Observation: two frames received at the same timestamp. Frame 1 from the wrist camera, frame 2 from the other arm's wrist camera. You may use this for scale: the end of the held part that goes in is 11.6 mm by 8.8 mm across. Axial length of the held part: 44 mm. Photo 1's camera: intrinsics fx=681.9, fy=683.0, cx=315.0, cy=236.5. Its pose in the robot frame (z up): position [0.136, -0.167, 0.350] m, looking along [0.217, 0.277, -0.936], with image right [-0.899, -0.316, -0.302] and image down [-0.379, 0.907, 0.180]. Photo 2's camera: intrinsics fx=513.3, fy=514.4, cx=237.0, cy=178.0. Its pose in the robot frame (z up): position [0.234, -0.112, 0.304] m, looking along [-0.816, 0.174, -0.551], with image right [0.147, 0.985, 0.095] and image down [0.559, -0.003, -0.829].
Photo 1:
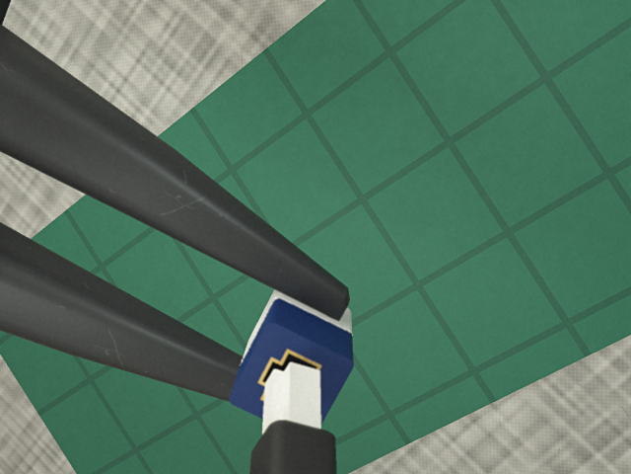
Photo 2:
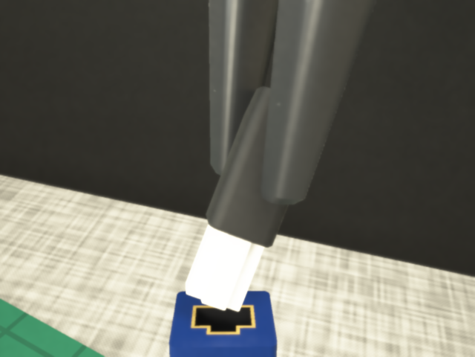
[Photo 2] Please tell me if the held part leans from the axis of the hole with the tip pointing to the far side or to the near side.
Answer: Near side
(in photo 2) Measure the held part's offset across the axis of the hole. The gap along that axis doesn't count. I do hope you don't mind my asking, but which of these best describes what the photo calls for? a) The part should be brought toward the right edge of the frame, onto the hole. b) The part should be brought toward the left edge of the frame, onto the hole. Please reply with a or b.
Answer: a
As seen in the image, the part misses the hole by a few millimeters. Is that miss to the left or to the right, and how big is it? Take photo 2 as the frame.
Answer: To the left, 2.5 mm
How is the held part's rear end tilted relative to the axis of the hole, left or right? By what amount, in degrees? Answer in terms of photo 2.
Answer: Right, 21 degrees
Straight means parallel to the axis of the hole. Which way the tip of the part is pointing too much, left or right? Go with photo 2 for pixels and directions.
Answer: It points too much to the left.
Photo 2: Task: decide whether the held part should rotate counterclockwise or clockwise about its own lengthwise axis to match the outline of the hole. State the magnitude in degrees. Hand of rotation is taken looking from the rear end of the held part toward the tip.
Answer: Clockwise, 2 degrees
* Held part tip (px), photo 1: (294, 382)
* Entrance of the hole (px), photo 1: (290, 382)
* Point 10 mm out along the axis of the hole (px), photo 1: (287, 404)
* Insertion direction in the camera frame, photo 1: [0.03, -0.24, 0.97]
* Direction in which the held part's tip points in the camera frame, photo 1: [-0.01, -0.62, 0.78]
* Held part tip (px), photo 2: (211, 297)
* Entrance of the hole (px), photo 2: (223, 316)
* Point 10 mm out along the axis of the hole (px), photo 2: (223, 274)
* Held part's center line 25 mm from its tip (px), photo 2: (254, 187)
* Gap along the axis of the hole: 4.6 mm
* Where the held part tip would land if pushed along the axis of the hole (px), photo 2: (211, 316)
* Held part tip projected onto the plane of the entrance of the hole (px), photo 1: (295, 372)
